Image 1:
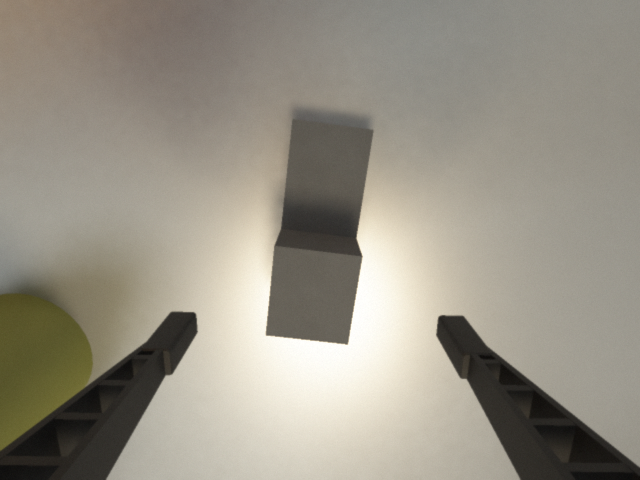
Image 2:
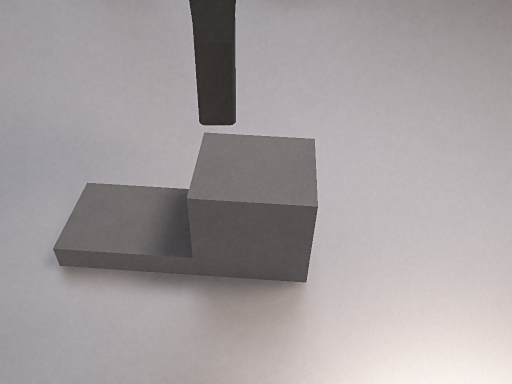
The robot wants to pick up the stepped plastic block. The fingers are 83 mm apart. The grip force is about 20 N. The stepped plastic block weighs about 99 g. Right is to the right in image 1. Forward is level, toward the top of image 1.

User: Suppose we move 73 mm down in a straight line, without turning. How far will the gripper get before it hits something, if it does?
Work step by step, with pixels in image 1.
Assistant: Path of the gripper's tip: (317, 324) to (318, 258)
Height above the table: 94 mm to 21 mm
Nothing is in the way.
Answer: All the way
